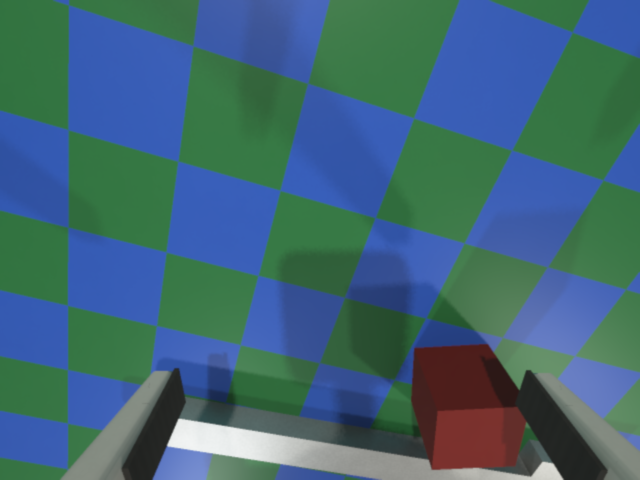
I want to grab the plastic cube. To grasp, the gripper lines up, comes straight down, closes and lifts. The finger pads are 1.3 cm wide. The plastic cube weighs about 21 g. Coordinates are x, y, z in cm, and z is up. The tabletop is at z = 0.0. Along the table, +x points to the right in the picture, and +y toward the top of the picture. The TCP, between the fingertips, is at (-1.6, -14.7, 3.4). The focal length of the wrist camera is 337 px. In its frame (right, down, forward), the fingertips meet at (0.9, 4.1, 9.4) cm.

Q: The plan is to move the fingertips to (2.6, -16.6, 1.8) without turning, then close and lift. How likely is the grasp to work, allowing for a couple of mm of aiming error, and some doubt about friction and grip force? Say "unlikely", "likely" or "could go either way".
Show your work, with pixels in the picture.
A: Open fingertips: (330, 387) and (601, 389)
Their height above the table: 1.8 cm
Way in: clear.
The fingers overlap it by 1.1 cm from their tips.
Width at the pads: 2.8 cm
Once gripped, the pads press on it head-on.
Weight: about 21 g
Center of mass: (461, 403), 1.2 cm horizontally from the middle of where it's gripped
The pads can hold that.
Answer: likely

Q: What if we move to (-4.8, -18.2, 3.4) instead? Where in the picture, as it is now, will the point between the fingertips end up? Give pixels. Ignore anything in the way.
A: (250, 467)

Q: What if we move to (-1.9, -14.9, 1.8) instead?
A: (337, 348)
